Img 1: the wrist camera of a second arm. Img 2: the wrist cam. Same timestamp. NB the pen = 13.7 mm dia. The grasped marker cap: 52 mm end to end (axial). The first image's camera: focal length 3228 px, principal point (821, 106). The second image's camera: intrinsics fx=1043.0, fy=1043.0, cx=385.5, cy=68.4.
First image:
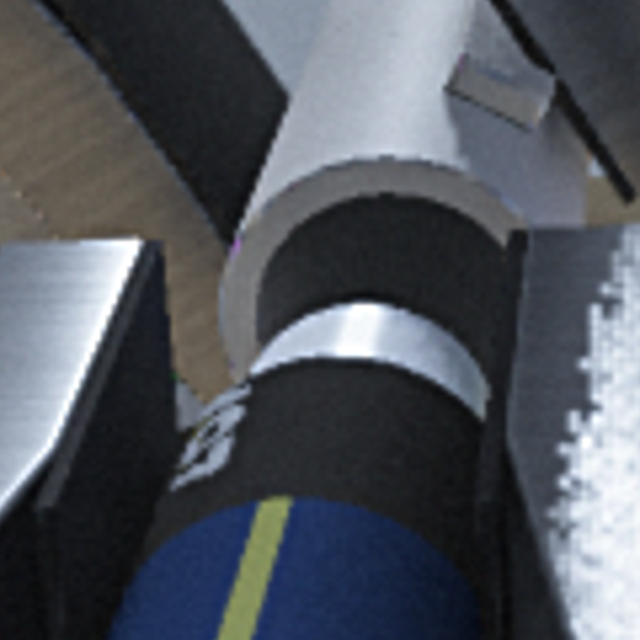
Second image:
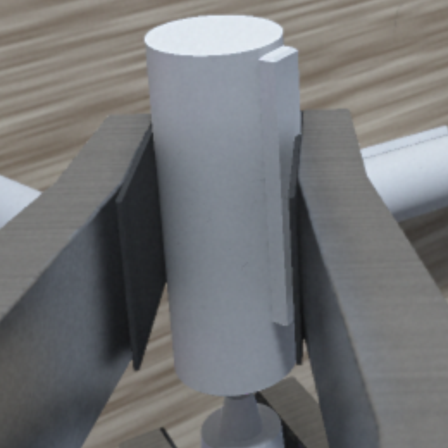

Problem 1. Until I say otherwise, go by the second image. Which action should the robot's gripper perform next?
It's lined up and straight, so push it straight on.
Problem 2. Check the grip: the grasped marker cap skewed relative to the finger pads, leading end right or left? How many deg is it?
0.0°
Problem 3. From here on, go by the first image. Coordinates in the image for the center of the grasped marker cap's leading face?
(393, 322)
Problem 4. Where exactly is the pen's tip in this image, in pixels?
(382, 366)
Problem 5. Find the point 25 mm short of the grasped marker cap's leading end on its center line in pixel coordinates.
(435, 158)
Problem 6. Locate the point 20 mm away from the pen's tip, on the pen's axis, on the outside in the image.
(418, 223)
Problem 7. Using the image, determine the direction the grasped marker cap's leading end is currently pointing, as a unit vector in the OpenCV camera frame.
[0.02, 0.33, -0.94]
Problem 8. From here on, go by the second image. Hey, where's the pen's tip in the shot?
(238, 391)
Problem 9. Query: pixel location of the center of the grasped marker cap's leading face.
(236, 359)
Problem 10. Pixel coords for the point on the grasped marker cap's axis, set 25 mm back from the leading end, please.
(226, 211)
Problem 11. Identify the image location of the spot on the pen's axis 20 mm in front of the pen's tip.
(230, 276)
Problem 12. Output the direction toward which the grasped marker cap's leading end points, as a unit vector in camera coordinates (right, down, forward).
[0.01, 0.94, 0.33]
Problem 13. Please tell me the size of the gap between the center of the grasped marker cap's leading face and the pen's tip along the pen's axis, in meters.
0.0058
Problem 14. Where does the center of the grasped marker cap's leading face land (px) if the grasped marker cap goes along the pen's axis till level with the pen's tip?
(238, 391)
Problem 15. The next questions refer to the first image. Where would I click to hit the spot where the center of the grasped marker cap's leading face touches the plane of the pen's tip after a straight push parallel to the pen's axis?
(382, 366)
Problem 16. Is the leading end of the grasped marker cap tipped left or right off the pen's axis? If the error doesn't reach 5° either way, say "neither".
neither
